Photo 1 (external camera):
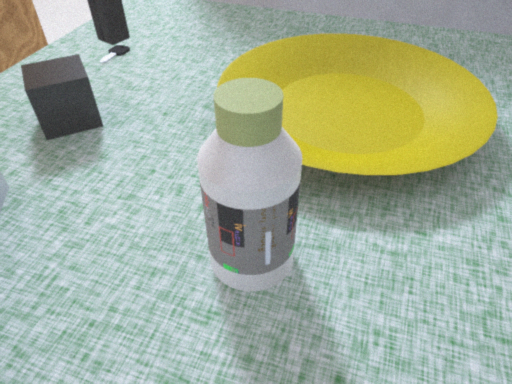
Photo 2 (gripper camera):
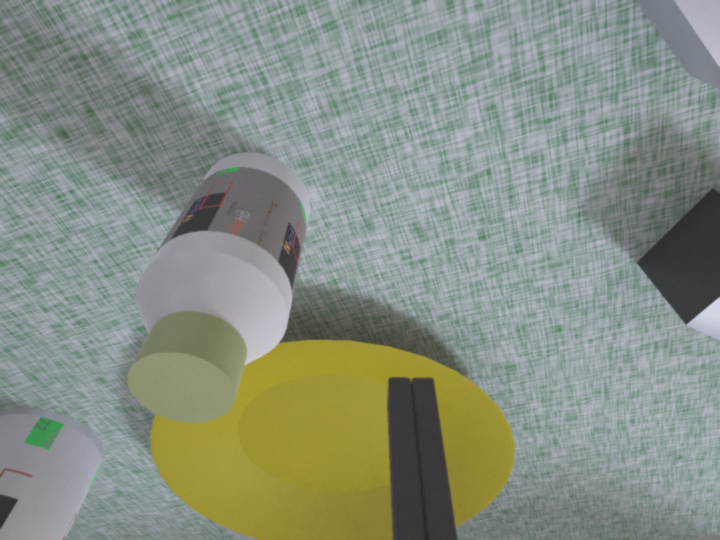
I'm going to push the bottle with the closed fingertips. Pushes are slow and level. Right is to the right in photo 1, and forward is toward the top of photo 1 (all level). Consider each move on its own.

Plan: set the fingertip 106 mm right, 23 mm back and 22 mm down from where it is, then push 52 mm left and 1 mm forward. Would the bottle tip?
Yes

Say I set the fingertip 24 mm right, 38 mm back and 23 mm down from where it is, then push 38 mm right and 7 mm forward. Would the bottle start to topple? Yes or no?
Yes

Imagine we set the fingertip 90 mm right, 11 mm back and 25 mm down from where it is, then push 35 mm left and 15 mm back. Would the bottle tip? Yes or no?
Yes

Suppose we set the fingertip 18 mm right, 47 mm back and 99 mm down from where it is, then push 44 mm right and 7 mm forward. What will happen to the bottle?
It slides along, and stays upright.

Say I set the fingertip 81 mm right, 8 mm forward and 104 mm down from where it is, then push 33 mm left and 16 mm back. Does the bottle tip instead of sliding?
No

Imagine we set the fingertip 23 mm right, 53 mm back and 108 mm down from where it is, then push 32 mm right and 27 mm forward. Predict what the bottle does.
It slides along, and stays upright.
